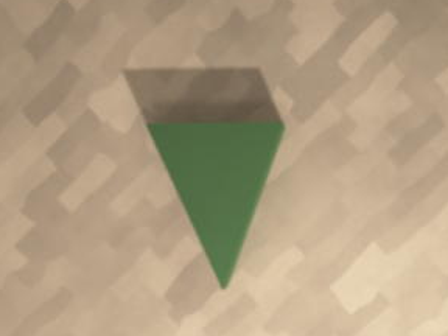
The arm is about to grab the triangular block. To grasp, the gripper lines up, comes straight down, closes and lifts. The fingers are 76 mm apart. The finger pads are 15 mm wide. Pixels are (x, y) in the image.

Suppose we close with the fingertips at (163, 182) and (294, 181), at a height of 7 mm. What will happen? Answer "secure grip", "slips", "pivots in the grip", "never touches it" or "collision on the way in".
secure grip
